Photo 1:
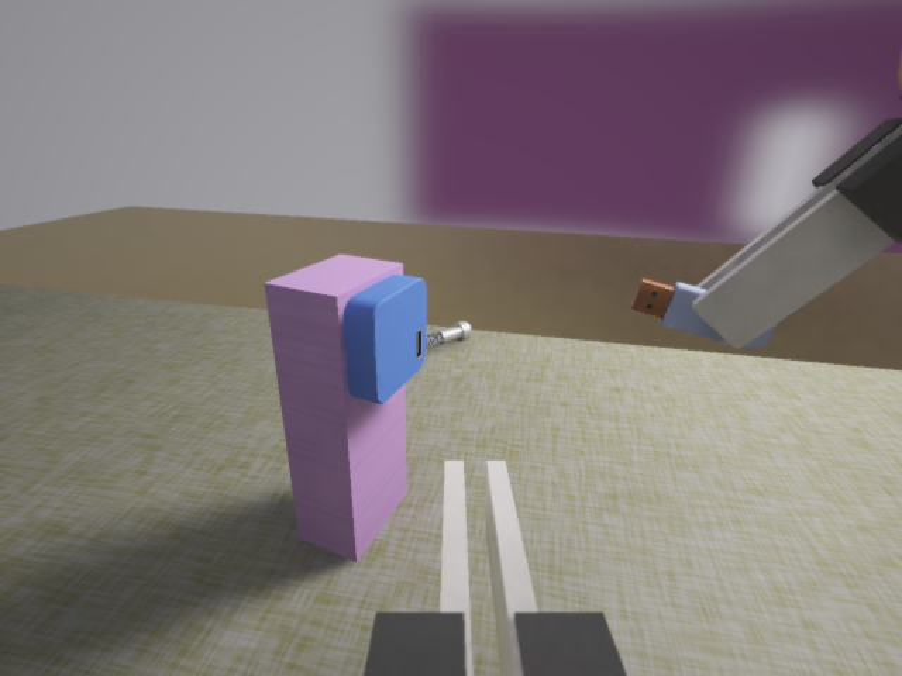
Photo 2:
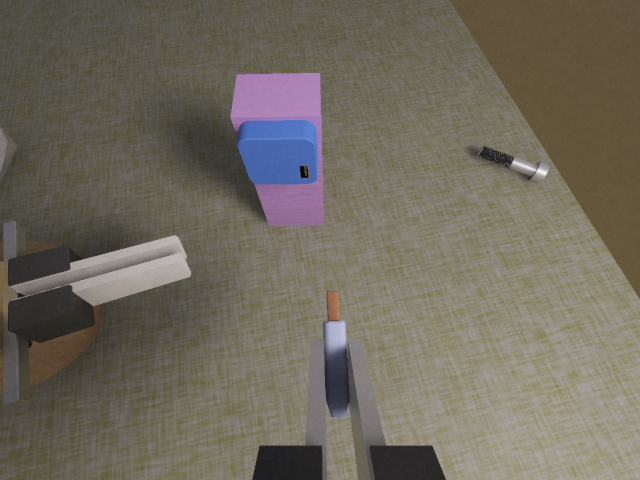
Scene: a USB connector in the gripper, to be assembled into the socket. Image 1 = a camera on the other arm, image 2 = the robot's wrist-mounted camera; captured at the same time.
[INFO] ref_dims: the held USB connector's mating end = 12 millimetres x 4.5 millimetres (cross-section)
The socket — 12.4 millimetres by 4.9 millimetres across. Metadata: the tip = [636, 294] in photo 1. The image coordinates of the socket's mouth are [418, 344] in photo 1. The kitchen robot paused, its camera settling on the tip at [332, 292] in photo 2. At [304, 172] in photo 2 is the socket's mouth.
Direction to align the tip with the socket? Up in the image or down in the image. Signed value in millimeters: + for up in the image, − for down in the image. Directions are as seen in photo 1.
-36.4
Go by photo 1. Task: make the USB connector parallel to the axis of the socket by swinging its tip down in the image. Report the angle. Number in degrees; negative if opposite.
8
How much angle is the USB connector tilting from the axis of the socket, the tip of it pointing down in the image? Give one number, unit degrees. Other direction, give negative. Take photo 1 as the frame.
-8
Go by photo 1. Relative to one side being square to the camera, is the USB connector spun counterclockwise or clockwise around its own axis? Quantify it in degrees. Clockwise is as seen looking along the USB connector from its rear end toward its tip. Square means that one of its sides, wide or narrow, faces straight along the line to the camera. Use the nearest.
Counterclockwise, 16 deg
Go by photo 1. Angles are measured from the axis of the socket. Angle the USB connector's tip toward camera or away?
away
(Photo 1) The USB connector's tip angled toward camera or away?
toward
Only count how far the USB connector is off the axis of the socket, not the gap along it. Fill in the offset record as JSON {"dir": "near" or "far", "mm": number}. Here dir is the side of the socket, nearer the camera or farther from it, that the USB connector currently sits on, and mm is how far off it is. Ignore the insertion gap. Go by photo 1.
{"dir": "far", "mm": 2.0}
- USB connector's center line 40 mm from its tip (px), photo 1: [747, 326]
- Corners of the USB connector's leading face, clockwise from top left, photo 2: [327, 291], [338, 290], [336, 293], [326, 294]
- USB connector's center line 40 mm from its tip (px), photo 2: [336, 394]
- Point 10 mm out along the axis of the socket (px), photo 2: [303, 185]
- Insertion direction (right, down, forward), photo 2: [0.00, -0.91, 0.41]
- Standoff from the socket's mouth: 85.9 mm
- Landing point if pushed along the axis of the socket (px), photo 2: [329, 135]
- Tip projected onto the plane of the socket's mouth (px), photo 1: [434, 264]
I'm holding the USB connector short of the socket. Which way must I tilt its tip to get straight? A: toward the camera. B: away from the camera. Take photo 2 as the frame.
B
